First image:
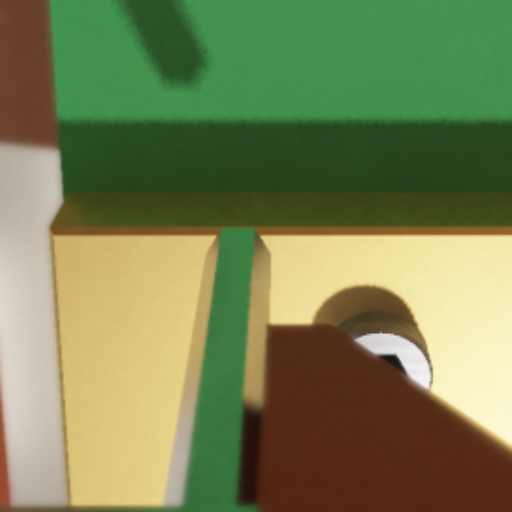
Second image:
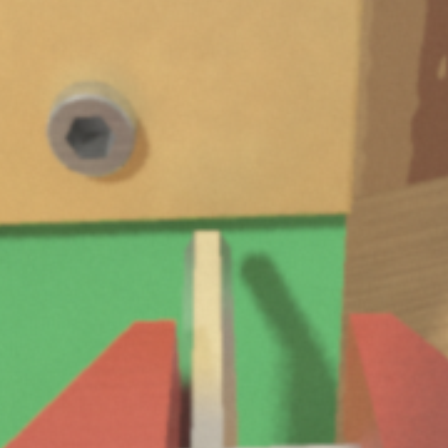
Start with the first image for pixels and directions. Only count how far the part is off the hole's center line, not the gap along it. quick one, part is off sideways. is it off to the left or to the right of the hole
to the left

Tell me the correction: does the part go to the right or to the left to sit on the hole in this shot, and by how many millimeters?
To the right, 14 millimeters

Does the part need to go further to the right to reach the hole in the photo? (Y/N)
Y

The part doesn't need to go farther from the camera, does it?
Yes, it does.
